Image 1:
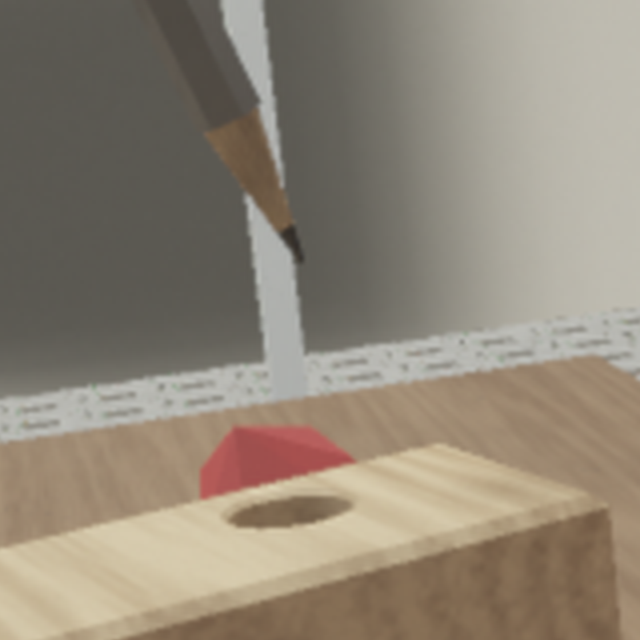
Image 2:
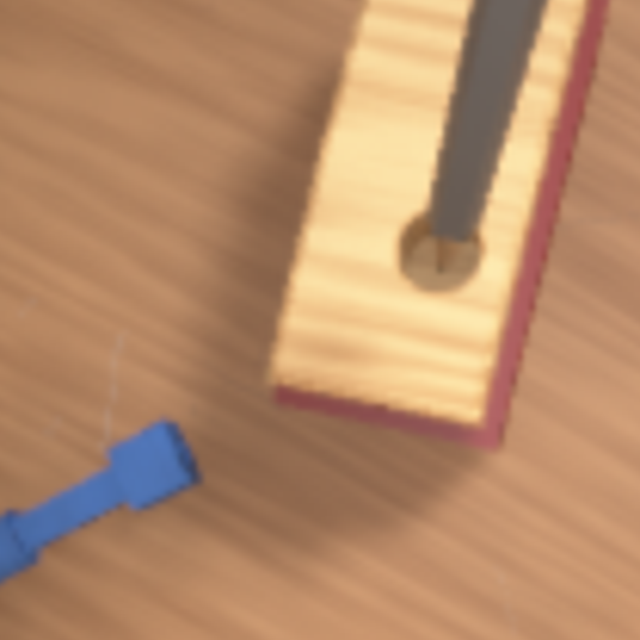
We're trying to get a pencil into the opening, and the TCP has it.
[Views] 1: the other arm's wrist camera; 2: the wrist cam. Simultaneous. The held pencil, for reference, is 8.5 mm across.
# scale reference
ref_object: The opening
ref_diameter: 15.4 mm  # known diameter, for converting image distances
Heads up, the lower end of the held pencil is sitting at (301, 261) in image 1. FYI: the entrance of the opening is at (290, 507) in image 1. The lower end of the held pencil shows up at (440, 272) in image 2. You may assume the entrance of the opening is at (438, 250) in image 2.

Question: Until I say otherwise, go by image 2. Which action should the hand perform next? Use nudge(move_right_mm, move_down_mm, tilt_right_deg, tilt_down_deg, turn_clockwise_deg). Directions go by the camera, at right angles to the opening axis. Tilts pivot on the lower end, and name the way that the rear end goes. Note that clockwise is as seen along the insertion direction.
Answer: nudge(-1.8, -7.5, -9, 18, 0)
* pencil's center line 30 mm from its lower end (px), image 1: (188, 34)
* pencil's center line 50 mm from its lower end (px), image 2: (480, 113)
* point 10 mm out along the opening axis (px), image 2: (435, 242)
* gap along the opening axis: 29 mm
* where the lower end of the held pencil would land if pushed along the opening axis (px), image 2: (448, 291)
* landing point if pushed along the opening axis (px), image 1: (328, 490)
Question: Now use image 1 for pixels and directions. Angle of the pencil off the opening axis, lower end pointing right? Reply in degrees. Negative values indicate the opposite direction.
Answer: +19
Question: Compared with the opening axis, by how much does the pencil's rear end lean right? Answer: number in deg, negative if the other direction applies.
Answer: -19
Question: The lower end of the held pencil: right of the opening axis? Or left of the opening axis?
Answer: right
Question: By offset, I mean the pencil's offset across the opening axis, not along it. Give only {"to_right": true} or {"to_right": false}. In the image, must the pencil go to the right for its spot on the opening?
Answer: {"to_right": false}
